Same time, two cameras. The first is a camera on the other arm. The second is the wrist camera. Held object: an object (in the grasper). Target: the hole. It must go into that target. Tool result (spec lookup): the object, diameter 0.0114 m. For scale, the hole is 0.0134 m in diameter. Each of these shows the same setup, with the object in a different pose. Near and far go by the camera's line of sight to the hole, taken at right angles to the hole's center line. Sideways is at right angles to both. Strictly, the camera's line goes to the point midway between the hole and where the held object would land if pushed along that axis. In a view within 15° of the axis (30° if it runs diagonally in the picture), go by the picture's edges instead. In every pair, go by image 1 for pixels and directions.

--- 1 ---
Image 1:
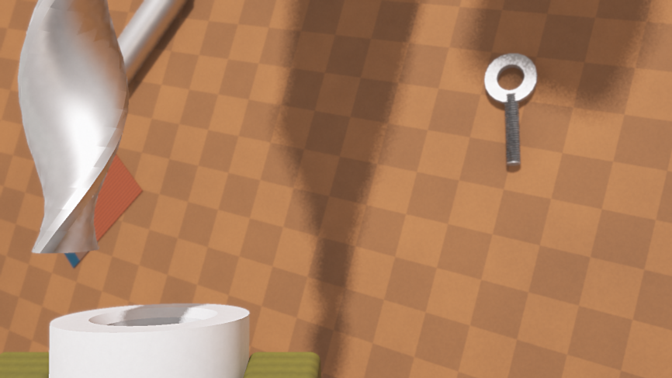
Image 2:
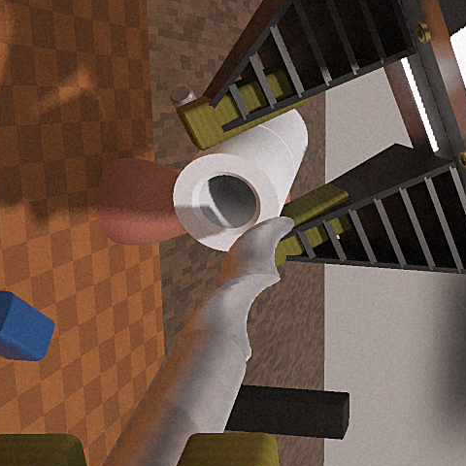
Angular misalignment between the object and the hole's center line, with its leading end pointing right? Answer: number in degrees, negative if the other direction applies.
-2
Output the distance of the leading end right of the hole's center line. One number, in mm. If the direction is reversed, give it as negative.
-10

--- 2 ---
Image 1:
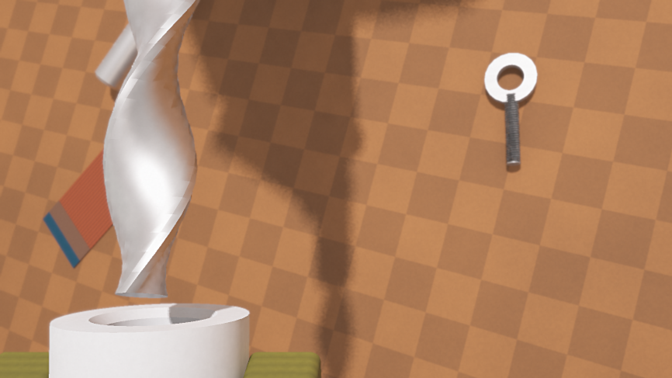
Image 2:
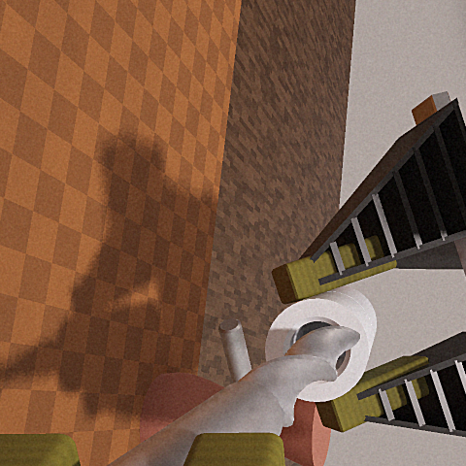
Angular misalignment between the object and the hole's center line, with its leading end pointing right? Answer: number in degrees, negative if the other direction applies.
-3
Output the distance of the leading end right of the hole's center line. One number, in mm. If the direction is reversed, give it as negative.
-2

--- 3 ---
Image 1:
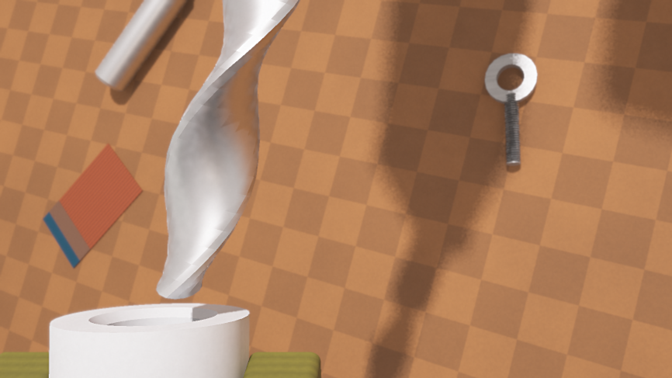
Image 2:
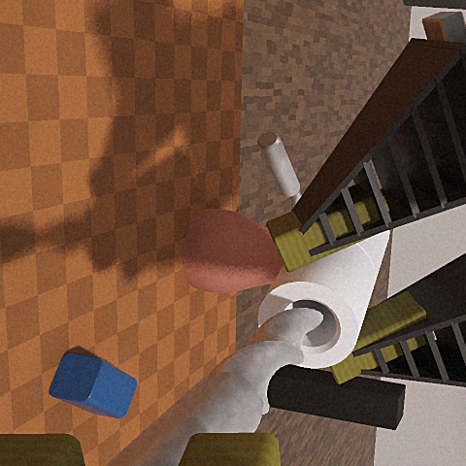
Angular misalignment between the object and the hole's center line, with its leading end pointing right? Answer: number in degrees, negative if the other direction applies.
-13
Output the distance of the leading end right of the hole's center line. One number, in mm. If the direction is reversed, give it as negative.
+3

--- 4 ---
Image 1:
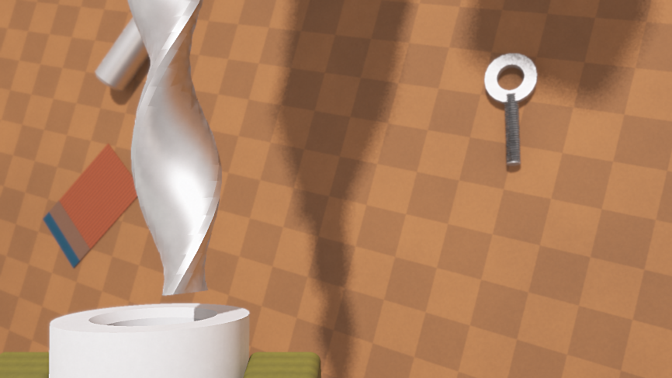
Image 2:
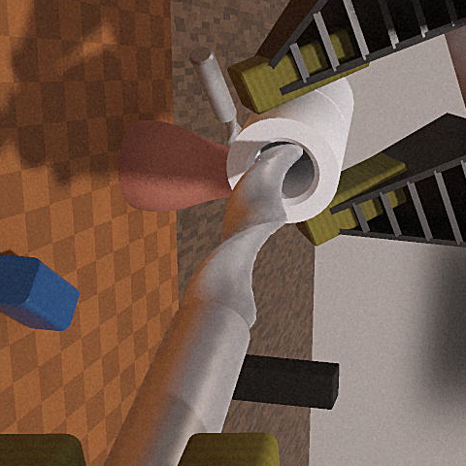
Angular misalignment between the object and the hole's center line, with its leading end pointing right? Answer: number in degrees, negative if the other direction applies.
+4
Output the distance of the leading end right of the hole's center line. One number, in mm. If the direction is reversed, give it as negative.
+4

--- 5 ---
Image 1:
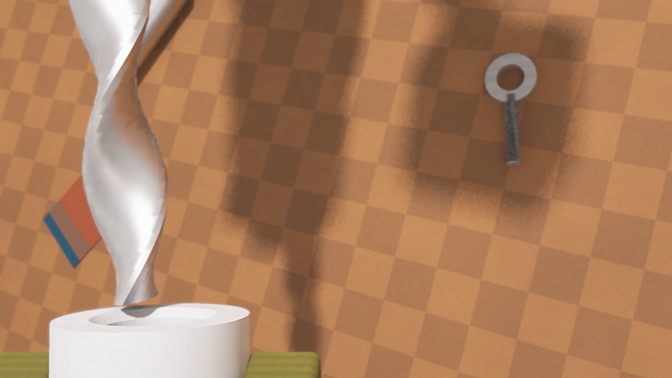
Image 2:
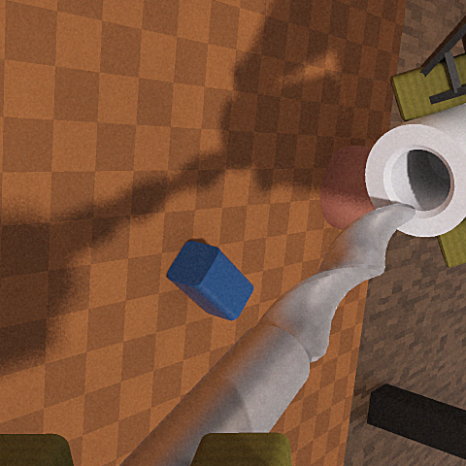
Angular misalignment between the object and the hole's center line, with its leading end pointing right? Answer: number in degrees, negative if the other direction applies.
+5
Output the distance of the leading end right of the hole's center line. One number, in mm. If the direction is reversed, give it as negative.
-2

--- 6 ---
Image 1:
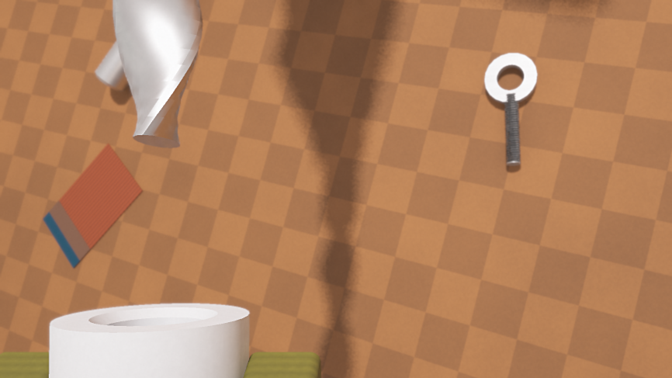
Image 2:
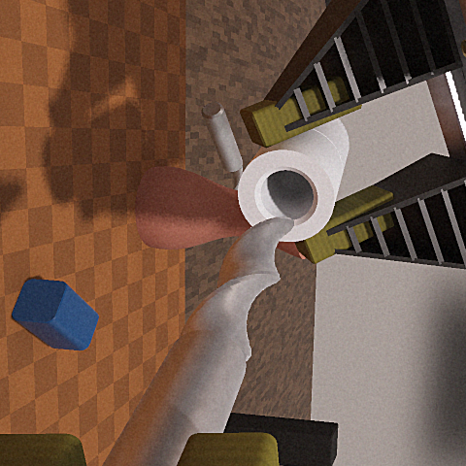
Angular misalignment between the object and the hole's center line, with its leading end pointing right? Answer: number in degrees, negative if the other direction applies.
0
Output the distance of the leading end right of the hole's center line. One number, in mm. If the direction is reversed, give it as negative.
0
